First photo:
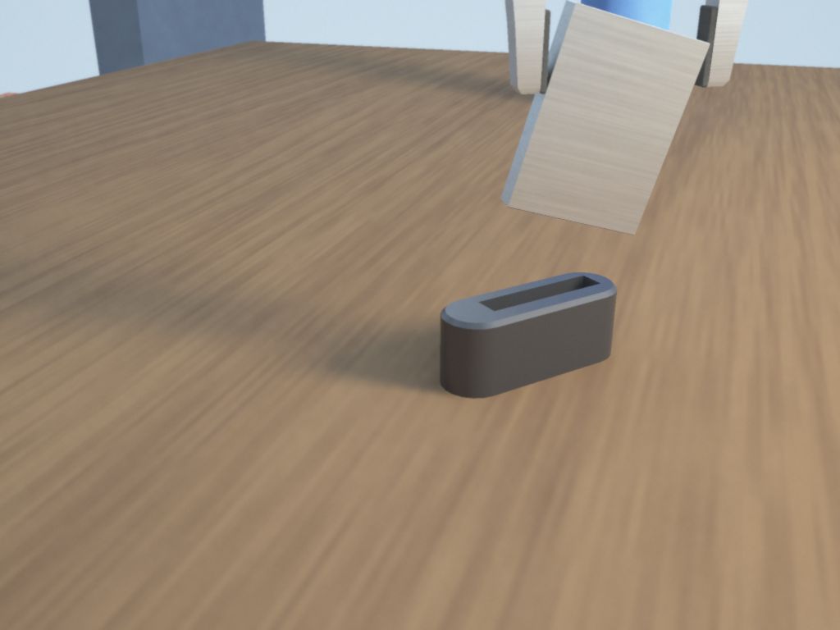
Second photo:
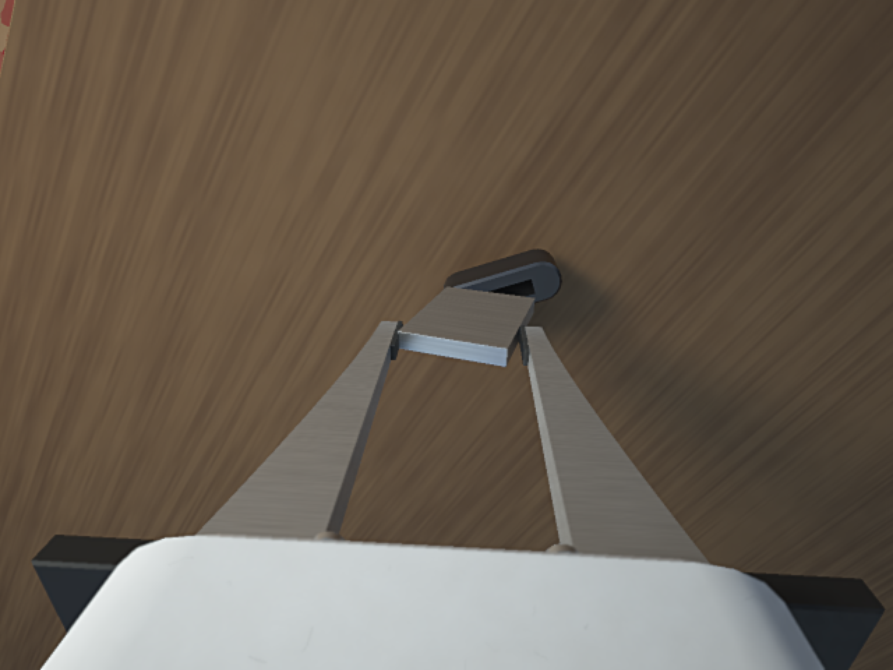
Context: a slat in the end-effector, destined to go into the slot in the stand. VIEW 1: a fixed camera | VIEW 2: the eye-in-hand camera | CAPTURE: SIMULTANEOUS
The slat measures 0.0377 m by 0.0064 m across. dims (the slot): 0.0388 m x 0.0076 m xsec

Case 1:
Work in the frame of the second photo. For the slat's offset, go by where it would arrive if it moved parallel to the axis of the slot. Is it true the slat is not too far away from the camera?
Yes
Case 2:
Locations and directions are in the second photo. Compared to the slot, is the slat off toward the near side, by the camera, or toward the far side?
Toward the near side, 9.3 mm.
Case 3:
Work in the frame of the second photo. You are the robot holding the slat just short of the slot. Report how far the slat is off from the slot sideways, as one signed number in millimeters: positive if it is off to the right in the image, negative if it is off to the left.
-1.7 mm
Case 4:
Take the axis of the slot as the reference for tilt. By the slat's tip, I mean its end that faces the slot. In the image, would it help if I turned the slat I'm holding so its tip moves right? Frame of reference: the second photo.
No
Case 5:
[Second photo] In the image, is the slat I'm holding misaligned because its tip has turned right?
Yes
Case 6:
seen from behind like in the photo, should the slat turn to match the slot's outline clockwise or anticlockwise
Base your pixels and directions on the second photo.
anticlockwise
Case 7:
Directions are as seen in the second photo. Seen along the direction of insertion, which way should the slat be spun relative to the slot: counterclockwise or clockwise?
It should be spun counterclockwise.
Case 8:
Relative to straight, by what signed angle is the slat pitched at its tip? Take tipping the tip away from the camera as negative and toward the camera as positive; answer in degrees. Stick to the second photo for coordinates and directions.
-4°
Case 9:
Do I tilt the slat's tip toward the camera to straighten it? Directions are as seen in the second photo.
Yes.
